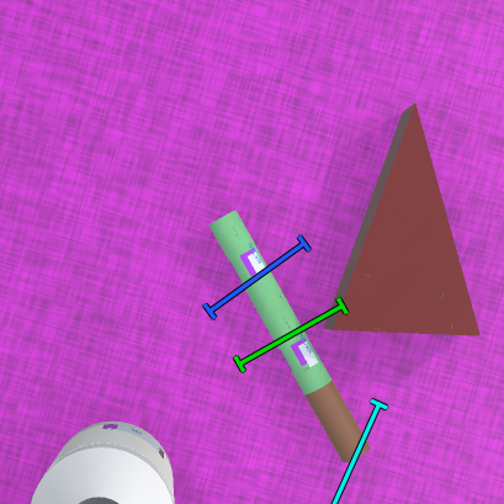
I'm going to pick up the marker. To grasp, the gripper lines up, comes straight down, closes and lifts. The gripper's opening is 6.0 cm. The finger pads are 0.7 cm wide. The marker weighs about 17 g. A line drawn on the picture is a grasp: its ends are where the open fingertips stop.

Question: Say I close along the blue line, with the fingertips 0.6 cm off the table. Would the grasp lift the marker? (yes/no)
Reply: yes
